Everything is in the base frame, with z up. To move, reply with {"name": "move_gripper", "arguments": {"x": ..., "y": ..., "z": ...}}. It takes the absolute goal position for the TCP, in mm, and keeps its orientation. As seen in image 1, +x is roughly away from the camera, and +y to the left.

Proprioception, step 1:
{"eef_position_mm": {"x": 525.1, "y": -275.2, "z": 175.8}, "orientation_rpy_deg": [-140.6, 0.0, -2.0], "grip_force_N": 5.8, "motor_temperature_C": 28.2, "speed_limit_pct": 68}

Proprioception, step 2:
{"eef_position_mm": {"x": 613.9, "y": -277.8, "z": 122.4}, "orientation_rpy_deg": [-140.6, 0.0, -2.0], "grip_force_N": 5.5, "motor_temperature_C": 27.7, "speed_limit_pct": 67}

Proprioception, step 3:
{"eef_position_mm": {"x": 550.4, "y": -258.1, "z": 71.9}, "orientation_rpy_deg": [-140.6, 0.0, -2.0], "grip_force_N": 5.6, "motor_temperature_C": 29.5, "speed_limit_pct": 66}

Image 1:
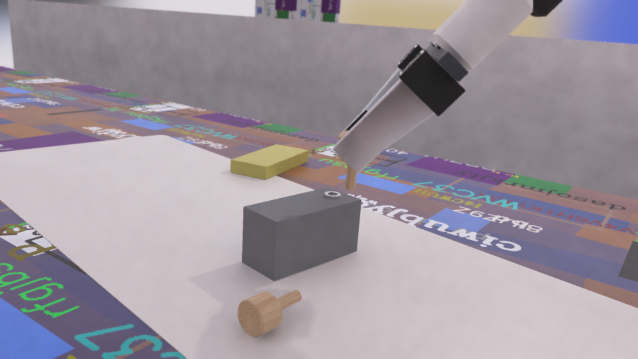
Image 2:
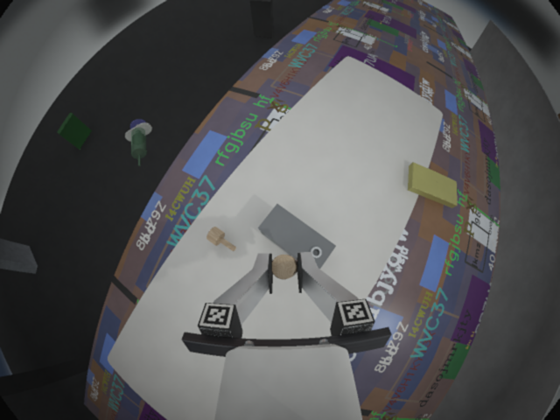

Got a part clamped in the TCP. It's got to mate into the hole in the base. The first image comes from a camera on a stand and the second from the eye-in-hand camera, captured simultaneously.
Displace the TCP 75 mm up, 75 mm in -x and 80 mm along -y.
{"name": "move_gripper", "arguments": {"x": 475.4, "y": -338.1, "z": 146.9}}
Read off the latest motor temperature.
29.5 C
